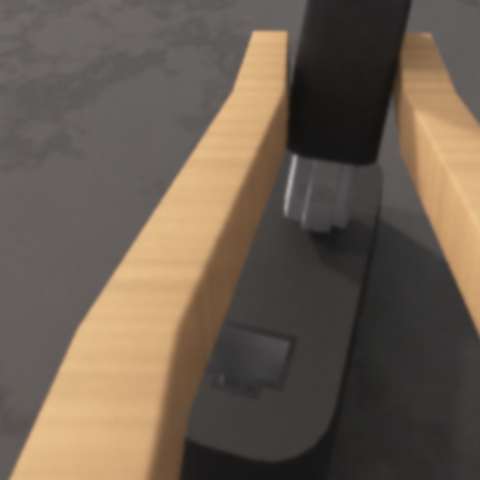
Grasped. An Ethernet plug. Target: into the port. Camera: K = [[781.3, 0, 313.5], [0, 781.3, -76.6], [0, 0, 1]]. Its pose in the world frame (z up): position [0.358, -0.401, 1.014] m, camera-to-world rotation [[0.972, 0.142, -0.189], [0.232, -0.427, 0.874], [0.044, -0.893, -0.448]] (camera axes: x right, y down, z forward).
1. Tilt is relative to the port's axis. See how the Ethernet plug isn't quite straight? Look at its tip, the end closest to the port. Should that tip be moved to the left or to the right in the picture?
Right

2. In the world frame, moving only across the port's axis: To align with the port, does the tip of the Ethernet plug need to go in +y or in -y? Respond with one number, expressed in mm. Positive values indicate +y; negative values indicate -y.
-29

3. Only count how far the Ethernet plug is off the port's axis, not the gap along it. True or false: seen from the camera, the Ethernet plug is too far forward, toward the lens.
False

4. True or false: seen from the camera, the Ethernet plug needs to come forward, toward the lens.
True

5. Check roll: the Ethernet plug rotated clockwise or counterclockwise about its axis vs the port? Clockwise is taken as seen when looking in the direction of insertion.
counterclockwise

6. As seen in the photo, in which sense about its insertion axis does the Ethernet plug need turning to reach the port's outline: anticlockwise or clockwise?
clockwise

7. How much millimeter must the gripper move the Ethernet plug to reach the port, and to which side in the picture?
11 mm to the left

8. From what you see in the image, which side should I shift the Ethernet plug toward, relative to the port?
The left

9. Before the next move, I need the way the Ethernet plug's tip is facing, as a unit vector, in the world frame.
[-0.08, -0.25, -0.97]

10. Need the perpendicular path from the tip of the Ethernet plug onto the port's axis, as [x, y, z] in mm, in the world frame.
[-4.3, -28.6, 0.0]

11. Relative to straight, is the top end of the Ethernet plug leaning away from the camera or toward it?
It leans 13 degrees away from the camera.

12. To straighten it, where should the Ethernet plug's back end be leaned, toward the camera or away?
It should be leaned toward the camera.

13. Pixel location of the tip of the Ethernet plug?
(315, 213)

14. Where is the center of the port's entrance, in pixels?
(247, 352)

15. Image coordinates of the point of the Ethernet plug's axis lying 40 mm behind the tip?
(354, 18)

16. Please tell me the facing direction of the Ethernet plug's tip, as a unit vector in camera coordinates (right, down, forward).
[-0.17, 0.96, 0.23]

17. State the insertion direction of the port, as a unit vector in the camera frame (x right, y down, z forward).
[-0.04, 0.89, 0.45]

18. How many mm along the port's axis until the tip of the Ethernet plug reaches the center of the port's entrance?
3 mm

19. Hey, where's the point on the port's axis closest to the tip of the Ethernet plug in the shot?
(247, 342)

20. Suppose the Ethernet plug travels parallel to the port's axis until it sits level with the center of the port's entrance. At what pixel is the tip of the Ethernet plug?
(314, 223)
